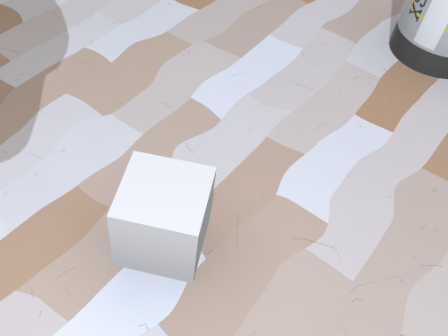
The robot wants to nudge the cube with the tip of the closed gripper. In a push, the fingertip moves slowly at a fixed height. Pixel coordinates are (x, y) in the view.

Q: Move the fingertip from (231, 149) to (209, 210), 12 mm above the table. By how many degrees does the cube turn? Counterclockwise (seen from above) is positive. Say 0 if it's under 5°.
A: -44
